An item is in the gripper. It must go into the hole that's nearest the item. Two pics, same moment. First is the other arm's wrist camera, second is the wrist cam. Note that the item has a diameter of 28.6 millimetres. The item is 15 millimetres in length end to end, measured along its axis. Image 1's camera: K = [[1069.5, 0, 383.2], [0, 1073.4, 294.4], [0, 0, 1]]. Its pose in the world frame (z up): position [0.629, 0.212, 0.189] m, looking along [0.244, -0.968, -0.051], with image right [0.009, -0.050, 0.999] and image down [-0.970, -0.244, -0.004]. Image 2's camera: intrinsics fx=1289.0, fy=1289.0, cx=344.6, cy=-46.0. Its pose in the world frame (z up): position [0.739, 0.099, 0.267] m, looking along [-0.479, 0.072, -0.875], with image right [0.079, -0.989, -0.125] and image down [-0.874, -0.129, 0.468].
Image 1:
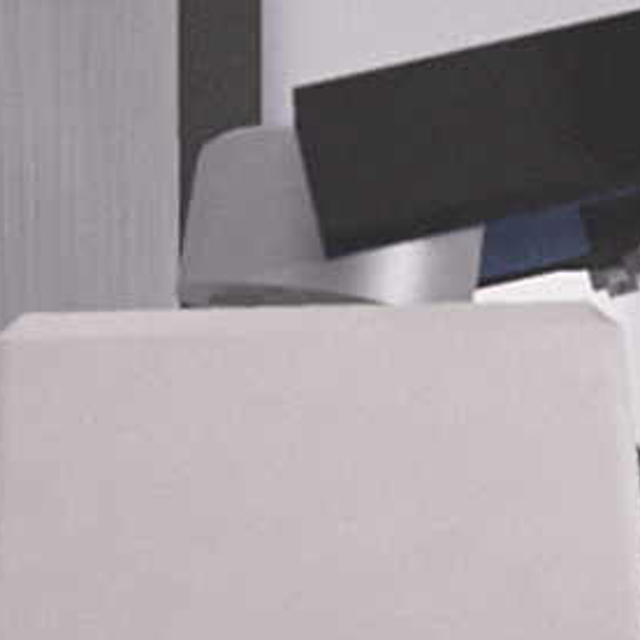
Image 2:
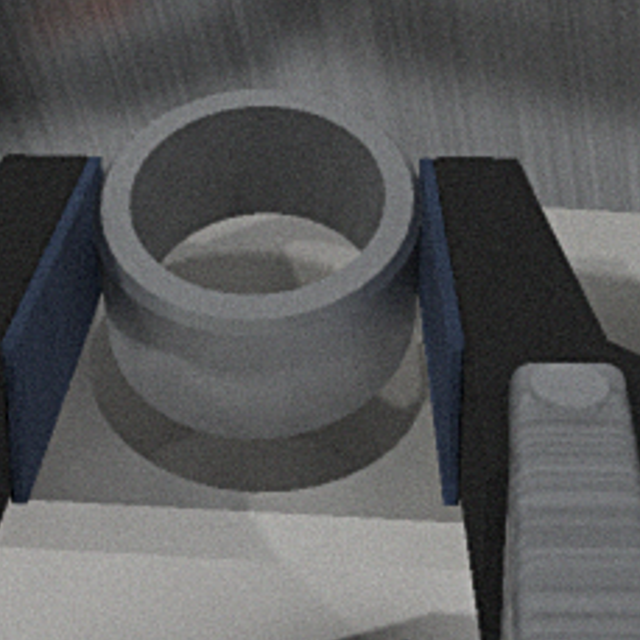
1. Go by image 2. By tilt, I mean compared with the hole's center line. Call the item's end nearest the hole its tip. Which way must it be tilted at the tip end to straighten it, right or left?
left
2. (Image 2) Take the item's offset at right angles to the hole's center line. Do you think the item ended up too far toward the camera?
No
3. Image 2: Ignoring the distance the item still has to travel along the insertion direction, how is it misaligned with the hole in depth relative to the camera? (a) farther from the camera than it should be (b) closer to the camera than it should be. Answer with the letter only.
a
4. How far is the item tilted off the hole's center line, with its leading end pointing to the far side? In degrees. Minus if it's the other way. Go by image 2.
10
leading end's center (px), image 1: (322, 317)
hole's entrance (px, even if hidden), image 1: (350, 358)
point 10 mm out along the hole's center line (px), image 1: (346, 258)
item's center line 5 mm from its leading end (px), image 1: (330, 267)
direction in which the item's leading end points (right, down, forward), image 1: [-0.14, 0.97, -0.18]
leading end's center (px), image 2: (262, 302)
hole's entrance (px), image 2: (260, 355)
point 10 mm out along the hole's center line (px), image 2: (266, 270)
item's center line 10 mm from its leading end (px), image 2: (259, 228)
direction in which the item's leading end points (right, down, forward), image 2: [-0.01, 0.81, 0.59]
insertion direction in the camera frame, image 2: [-0.09, 0.90, 0.43]
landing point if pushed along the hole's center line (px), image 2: (260, 336)
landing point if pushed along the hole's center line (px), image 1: (324, 359)
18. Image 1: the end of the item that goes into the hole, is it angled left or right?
left
